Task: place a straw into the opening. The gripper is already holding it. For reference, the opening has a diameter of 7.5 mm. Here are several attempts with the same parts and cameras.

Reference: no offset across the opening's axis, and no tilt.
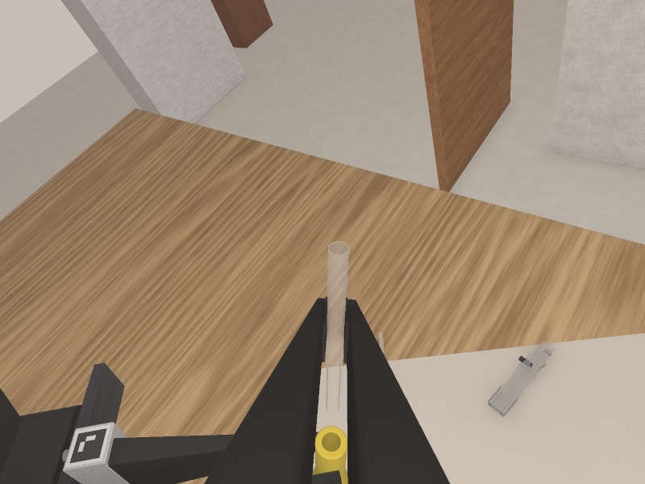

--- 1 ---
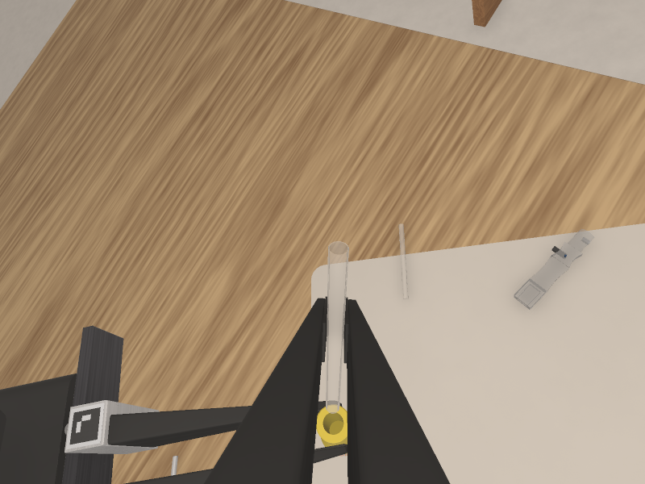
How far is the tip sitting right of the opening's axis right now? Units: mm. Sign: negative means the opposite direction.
0
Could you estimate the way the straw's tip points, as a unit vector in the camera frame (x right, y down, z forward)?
[0.00, 0.75, 0.66]

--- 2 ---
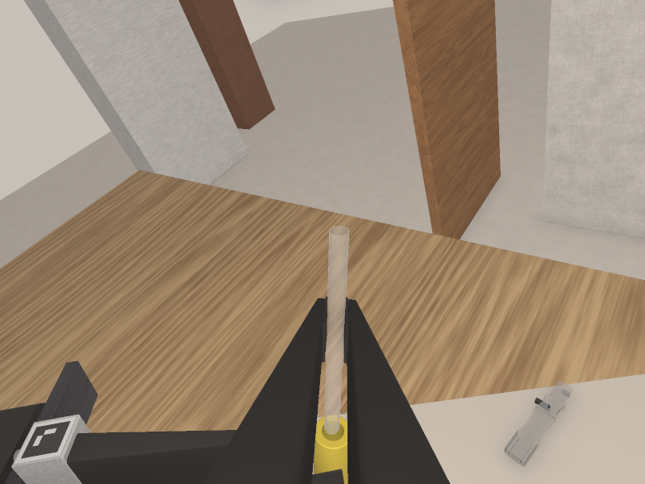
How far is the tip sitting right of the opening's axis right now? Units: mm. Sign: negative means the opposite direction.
0
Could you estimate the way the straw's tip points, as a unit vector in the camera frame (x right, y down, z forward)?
[-0.01, 0.86, 0.52]

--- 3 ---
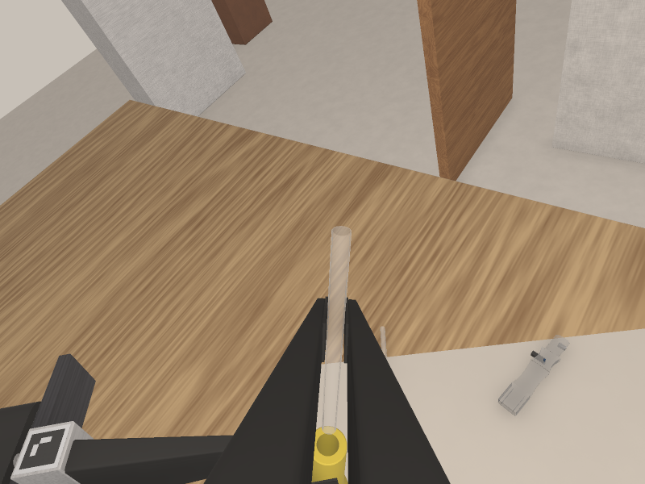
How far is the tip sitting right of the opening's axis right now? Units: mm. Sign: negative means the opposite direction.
0
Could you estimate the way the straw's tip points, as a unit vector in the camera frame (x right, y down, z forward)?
[-0.03, 0.86, 0.52]

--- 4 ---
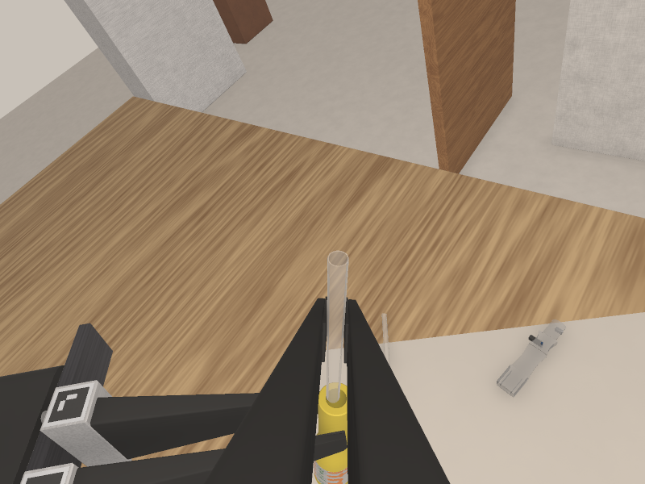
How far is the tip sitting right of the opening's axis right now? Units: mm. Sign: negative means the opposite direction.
-1
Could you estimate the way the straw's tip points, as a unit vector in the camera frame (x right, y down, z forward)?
[0.00, 0.68, 0.73]

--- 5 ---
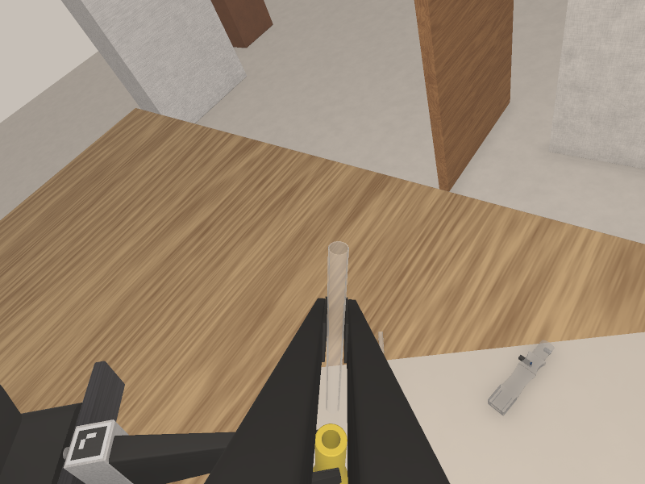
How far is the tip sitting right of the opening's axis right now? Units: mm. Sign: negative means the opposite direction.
0
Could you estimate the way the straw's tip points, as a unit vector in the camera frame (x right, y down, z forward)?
[0.00, 0.75, 0.66]

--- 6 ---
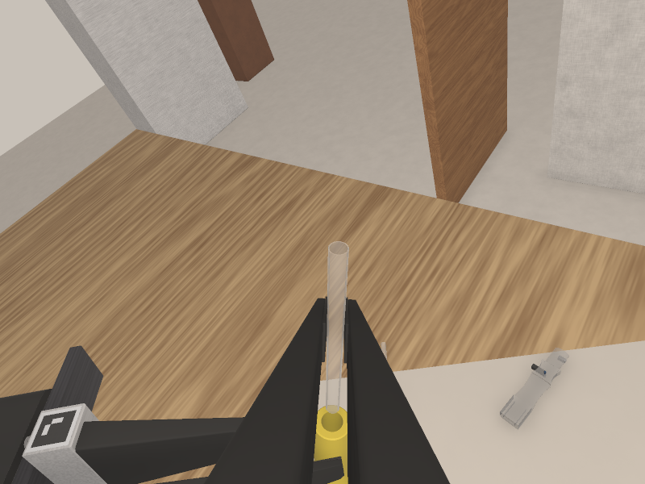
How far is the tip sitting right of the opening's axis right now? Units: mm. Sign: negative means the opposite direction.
0
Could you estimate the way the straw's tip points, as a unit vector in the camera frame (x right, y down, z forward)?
[0.00, 0.75, 0.66]

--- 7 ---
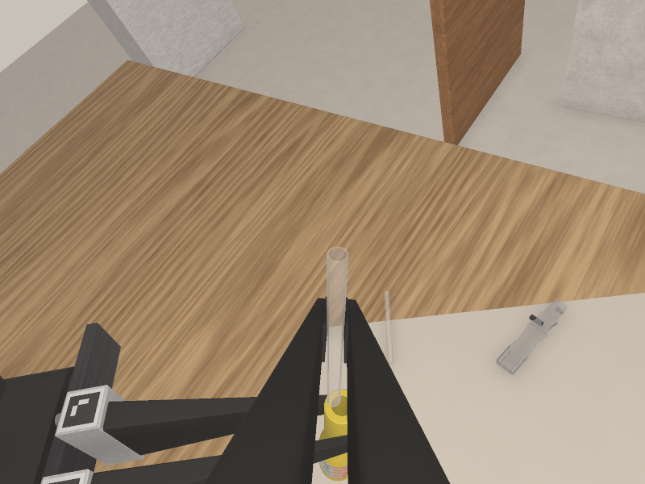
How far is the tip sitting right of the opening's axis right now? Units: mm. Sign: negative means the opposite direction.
-3
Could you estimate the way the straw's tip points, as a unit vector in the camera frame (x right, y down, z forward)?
[0.01, 0.71, 0.71]
